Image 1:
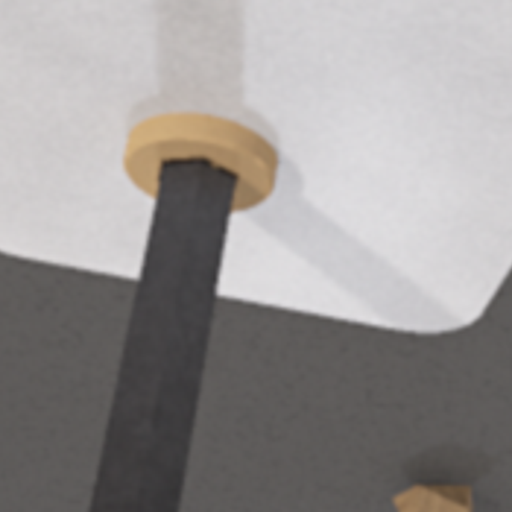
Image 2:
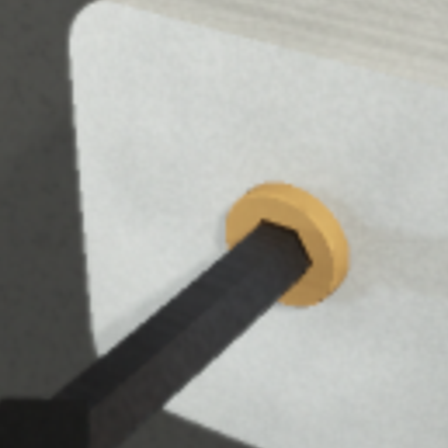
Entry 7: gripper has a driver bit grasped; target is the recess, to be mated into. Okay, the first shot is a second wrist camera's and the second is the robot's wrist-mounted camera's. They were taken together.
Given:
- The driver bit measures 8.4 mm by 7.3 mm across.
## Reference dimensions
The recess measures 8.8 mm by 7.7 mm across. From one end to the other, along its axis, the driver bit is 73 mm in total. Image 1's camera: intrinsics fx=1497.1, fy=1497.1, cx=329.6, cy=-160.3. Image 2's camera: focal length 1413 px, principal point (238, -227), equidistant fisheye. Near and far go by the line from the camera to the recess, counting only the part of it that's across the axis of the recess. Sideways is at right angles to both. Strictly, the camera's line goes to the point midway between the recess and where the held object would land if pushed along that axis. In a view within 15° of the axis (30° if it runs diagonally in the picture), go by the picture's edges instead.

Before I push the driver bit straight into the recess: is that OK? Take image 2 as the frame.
Yes. It's lined up and straight, so guide it straight in.
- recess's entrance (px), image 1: (198, 177)
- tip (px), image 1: (198, 178)
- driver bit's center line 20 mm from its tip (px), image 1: (158, 379)
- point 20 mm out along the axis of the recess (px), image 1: (159, 378)
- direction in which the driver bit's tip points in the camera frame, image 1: [0.11, -0.74, 0.66]
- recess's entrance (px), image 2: (278, 252)
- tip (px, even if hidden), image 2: (279, 253)
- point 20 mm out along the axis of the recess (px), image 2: (174, 344)
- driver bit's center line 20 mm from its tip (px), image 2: (174, 345)
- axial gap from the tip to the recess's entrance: 0 mm
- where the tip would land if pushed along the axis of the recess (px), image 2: (280, 252)
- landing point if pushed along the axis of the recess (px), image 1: (198, 177)
